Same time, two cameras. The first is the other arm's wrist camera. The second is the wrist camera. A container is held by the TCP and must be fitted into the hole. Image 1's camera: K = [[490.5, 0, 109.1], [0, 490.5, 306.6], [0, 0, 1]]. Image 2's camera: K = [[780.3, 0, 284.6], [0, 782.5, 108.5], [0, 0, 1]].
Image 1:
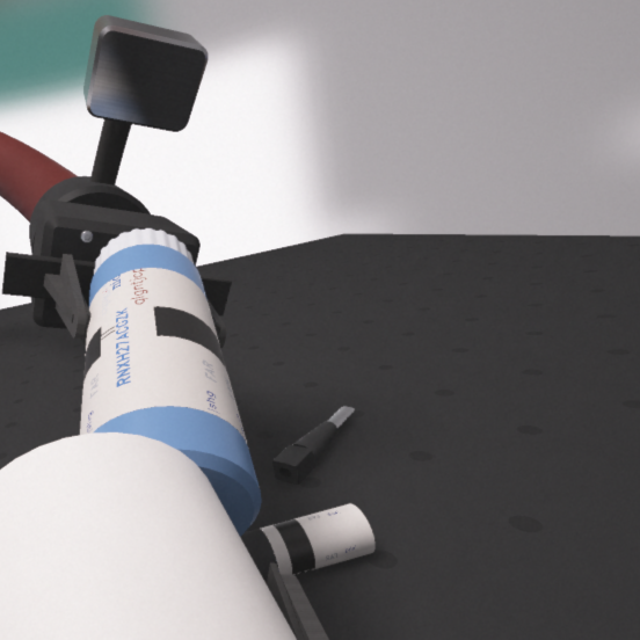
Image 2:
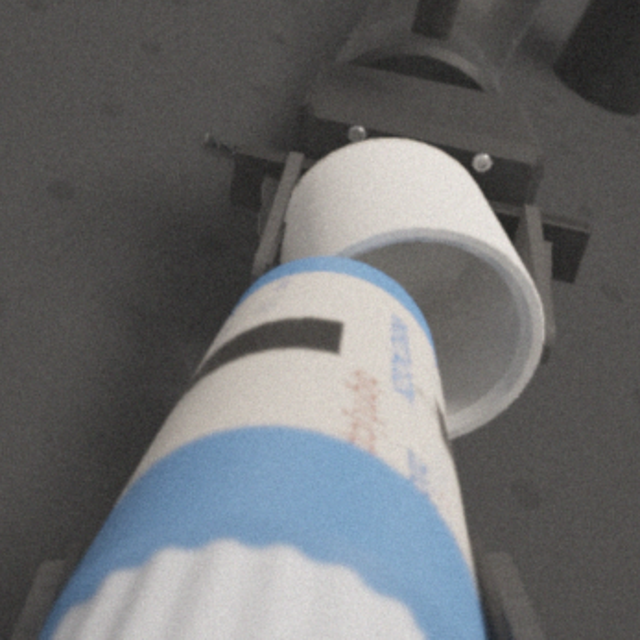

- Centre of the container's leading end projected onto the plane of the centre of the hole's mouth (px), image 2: [326, 338]
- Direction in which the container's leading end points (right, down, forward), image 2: [0.13, -0.06, 0.99]
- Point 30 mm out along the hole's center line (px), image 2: [445, 454]
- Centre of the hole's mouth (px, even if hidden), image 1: [91, 545]
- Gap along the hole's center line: 5.8 mm
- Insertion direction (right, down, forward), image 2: [-0.02, -0.34, 0.94]
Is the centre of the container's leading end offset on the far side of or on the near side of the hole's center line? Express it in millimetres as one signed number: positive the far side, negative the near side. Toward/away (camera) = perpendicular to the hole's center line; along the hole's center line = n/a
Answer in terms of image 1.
5.9
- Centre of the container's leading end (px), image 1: [168, 517]
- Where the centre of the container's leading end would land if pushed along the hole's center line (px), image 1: [176, 538]
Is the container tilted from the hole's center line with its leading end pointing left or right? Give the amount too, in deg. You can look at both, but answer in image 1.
Left, 13.9°
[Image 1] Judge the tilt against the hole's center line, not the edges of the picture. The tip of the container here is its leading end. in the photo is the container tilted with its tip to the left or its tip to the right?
left
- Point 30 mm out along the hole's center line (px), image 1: [73, 451]
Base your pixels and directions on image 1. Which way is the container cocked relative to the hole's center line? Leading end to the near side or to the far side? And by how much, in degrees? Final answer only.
Far side, 11.7°
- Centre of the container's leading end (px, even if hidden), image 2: [328, 357]
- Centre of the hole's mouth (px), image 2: [413, 342]
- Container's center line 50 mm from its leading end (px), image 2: [301, 501]
